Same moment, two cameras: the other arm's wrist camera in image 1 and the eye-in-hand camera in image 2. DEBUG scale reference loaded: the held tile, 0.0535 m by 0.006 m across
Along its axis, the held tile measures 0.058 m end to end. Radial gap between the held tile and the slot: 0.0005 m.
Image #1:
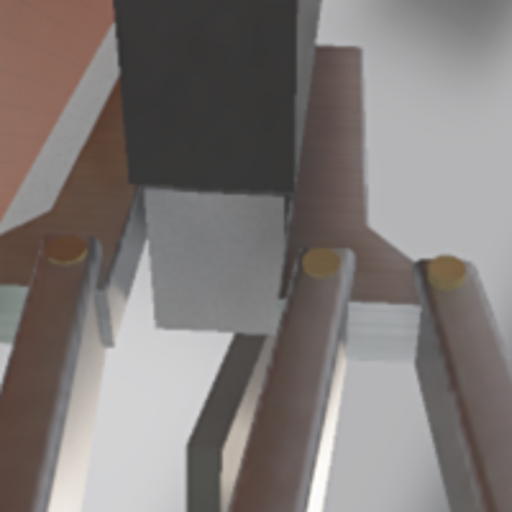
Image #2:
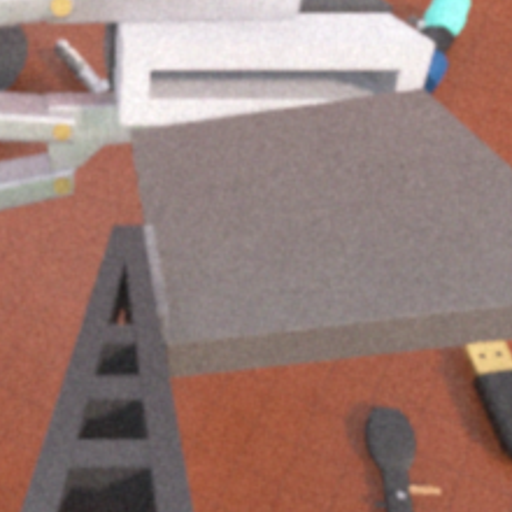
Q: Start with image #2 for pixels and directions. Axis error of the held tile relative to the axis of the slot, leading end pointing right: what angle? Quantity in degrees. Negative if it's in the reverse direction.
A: 0

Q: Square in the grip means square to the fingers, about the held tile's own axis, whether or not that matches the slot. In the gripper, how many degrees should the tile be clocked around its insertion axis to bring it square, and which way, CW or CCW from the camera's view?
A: 9° CW

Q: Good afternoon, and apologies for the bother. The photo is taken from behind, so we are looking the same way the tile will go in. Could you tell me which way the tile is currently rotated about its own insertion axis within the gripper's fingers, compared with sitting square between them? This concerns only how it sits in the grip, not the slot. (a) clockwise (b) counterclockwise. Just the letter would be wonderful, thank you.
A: b

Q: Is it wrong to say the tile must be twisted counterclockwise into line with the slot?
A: Yes

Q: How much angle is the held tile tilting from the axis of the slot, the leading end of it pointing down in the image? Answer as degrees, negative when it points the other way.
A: -2
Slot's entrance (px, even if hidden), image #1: (247, 199)
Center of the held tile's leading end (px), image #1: (251, 332)
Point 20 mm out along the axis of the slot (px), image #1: (248, 289)
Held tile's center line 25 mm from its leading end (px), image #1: (246, 429)
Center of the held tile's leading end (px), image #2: (272, 123)
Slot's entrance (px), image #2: (272, 85)
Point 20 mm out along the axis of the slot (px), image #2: (298, 119)
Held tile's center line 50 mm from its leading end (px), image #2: (369, 290)
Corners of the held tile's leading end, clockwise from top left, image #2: (129, 129), (421, 87), (417, 117), (132, 157)
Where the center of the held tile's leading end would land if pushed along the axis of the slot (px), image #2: (244, 79)
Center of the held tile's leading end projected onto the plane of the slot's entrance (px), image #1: (249, 222)

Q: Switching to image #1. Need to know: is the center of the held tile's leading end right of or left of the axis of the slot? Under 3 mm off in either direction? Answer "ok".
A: ok
